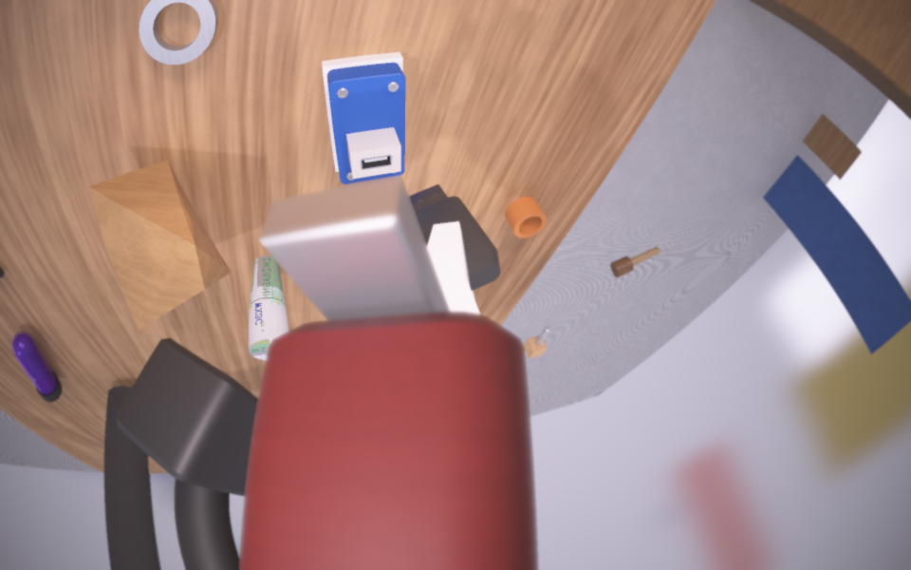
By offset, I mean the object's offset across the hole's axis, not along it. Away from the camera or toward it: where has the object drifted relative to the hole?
Toward it
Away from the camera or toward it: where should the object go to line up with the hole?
Away from it
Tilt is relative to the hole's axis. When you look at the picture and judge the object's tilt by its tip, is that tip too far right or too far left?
The tip is too far left.
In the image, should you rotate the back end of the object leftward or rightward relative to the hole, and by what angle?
Leftward, 4.8°
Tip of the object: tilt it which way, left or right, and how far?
4.8° to the right
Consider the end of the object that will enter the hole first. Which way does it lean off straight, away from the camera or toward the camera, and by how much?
Away from the camera, 9.7°
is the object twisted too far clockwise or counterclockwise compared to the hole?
counterclockwise
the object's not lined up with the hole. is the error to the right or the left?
to the right
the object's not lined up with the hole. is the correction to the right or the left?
to the left
